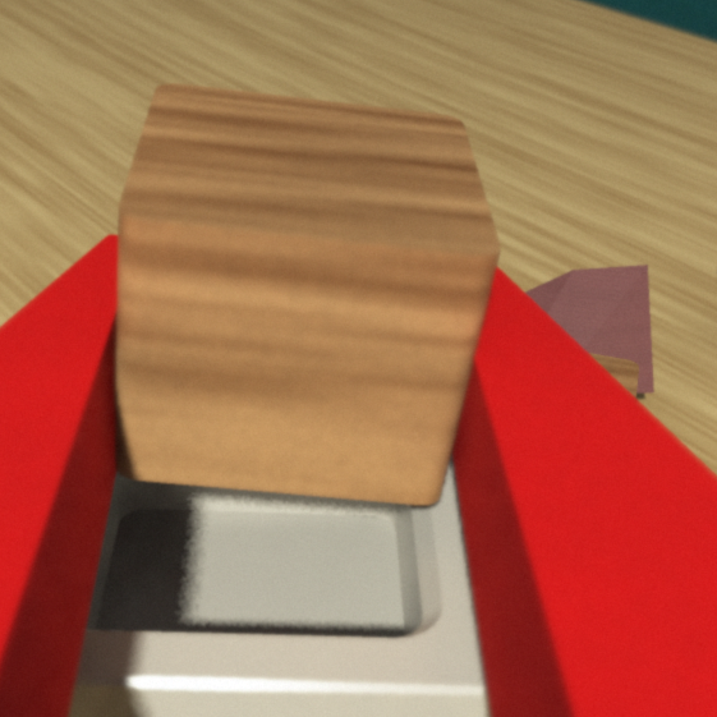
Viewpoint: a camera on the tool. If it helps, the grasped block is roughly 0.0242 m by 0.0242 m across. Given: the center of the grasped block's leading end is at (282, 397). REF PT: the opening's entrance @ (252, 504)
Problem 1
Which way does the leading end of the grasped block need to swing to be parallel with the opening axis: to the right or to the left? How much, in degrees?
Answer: 5 deg right
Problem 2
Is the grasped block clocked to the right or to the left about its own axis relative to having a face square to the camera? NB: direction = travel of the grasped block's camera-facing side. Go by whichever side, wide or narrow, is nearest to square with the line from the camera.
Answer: Right
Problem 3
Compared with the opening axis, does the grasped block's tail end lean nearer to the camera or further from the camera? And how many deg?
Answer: 1 deg nearer
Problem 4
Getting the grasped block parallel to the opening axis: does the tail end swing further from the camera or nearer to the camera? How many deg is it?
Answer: 1 deg further
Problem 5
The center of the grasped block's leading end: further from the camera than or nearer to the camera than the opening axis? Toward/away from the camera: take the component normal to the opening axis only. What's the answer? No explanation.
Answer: Further
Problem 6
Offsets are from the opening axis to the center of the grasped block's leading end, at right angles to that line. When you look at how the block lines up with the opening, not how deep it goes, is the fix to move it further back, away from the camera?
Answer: No
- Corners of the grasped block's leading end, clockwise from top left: (149, 307), (417, 334), (443, 507), (111, 477)
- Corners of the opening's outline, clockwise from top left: (113, 408), (404, 417), (426, 625), (58, 615)
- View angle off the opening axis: 51 deg
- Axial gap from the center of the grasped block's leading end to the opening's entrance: 5.0 mm
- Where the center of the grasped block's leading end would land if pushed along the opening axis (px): (281, 447)
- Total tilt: 5 deg
